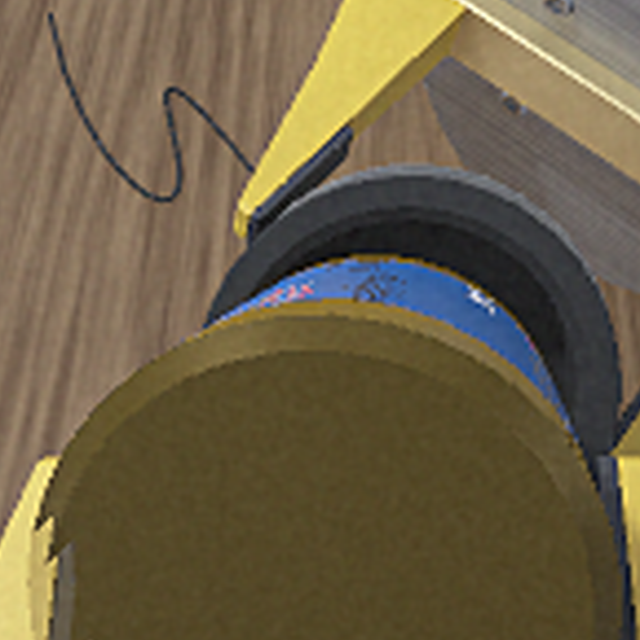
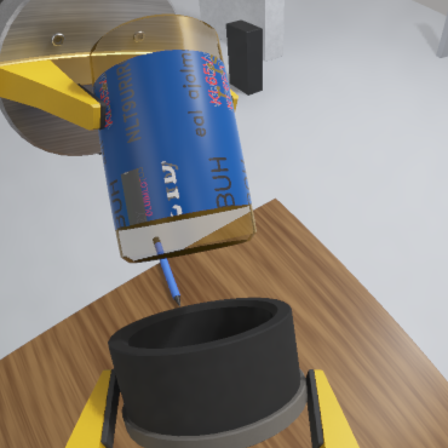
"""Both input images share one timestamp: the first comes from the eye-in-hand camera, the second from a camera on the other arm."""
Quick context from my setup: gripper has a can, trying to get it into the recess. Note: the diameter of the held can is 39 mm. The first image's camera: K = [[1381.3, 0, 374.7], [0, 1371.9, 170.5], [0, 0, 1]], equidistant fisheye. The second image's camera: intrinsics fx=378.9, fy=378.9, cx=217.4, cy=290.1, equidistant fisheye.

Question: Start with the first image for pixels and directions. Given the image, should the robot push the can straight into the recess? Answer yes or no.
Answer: No. Move the can 2 mm right and 2 mm up in the image. Then push it straight in.
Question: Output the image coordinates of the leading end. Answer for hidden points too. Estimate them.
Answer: (377, 432)
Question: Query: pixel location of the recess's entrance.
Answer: (407, 389)
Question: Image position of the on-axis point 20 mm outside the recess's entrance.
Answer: (399, 418)
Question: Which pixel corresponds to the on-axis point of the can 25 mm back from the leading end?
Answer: (360, 483)
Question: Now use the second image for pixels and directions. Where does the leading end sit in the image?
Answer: (189, 250)
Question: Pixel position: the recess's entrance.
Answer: (198, 320)
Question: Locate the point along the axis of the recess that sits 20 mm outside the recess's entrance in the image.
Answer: (185, 251)
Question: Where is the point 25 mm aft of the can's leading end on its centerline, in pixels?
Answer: (173, 164)
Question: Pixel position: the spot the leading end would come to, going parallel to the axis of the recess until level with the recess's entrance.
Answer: (202, 317)
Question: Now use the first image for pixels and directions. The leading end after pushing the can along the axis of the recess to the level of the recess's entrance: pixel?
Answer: (387, 402)
